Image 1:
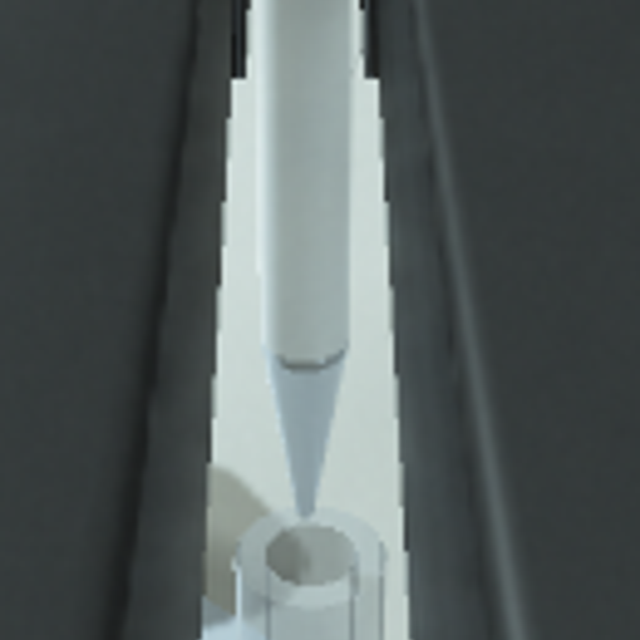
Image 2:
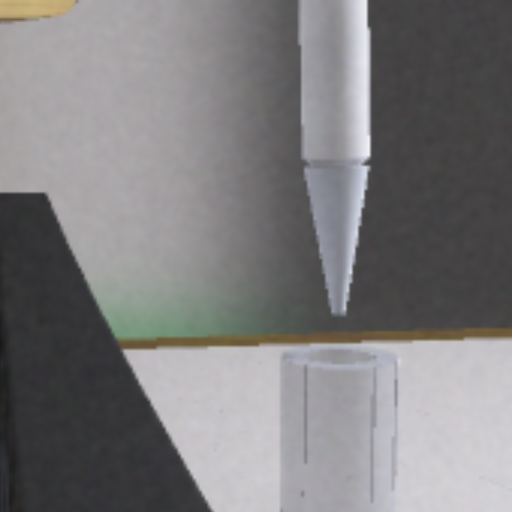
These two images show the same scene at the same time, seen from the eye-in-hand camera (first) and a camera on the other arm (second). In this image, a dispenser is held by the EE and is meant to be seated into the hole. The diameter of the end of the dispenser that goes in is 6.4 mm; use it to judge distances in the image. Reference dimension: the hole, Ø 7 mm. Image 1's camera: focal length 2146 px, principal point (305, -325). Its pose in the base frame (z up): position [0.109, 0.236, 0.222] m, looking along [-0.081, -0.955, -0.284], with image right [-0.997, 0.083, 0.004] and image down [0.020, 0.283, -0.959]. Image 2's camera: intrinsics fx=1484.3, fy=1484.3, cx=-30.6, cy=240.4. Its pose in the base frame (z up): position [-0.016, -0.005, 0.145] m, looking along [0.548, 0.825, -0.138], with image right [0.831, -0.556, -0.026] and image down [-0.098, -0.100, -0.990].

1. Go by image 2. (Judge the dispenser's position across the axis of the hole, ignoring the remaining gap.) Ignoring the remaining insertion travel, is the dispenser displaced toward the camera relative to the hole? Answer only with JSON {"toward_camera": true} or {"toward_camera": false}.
{"toward_camera": false}
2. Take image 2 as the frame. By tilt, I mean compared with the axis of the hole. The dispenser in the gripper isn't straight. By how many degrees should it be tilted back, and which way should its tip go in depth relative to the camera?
2°, tip away from the camera
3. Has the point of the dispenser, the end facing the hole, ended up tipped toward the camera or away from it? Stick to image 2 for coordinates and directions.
Toward the camera
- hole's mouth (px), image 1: (310, 554)
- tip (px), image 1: (305, 513)
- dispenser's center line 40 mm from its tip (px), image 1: (305, 41)
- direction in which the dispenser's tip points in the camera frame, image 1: [0.00, 0.95, 0.32]
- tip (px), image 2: (338, 314)
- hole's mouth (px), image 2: (339, 356)
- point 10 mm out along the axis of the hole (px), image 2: (340, 259)
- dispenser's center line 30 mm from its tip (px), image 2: (333, 17)
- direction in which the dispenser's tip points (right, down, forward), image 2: [0.04, 0.99, 0.10]
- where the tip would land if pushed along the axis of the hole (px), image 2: (338, 355)
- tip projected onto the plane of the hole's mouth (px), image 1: (305, 560)
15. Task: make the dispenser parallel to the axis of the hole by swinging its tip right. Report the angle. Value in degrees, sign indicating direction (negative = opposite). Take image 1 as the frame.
0
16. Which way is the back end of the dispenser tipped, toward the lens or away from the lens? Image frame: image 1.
Toward the lens
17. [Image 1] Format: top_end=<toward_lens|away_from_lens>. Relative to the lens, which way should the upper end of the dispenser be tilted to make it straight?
top_end=away_from_lens
